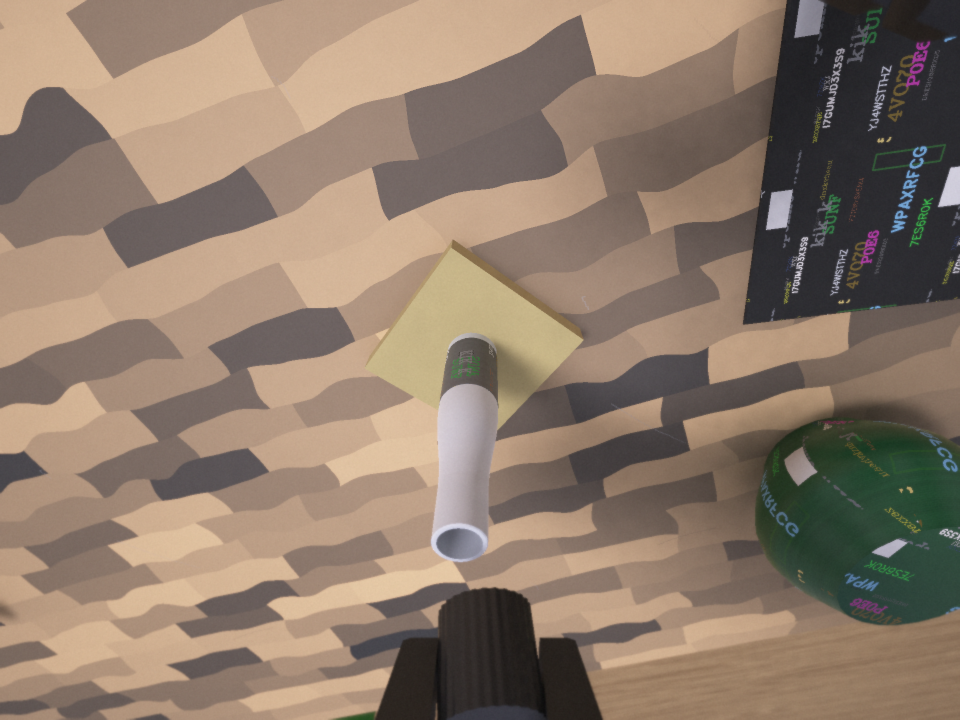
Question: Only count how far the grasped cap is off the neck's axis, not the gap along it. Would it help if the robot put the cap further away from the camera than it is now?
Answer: No
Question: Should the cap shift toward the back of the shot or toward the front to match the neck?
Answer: Toward the front
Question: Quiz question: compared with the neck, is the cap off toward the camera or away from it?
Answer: Away from it
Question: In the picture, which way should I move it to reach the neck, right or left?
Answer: left
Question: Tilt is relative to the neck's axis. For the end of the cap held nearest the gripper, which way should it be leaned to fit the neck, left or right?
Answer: left
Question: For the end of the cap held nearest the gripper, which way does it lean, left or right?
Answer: right
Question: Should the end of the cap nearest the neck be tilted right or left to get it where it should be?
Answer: right
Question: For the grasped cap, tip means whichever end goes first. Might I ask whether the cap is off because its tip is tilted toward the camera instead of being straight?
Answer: Yes
